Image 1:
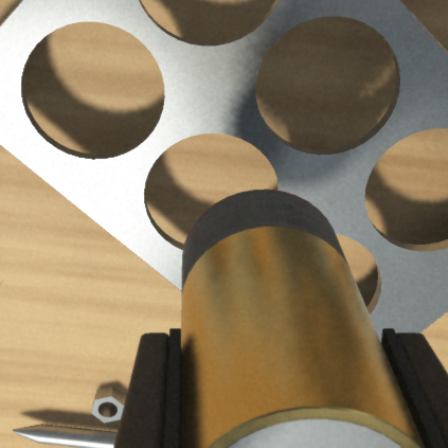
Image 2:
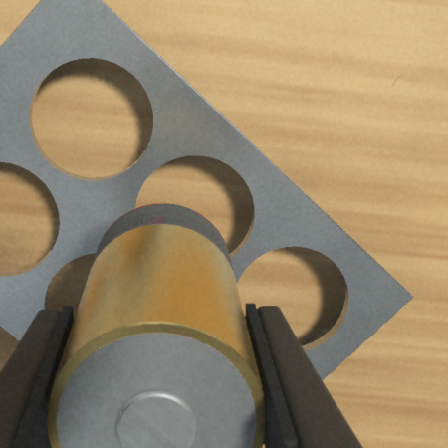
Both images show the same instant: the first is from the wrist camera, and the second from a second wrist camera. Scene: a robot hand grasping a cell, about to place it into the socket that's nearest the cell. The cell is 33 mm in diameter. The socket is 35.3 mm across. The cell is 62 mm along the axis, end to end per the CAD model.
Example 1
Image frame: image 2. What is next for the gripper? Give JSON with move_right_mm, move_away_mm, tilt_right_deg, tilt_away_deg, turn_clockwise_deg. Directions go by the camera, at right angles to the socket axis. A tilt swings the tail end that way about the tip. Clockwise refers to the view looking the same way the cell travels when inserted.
{"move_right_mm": 9.2, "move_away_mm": -2.2, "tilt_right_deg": 0, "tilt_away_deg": 0, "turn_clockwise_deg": 0}
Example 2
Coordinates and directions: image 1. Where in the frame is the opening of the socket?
(211, 196)
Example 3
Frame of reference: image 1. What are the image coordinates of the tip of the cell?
(260, 259)
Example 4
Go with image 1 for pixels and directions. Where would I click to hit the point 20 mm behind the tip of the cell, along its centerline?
(271, 316)
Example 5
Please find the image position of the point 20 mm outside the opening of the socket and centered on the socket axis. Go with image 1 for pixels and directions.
(214, 234)
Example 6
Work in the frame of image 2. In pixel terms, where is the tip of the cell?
(162, 268)
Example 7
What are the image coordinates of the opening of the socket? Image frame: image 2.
(194, 214)
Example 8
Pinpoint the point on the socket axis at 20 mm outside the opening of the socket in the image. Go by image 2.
(197, 236)
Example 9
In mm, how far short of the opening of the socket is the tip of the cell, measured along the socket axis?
35.4 mm
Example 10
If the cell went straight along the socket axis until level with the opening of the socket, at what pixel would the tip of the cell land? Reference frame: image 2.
(163, 222)
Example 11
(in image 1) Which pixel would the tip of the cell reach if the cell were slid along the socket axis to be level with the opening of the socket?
(247, 187)
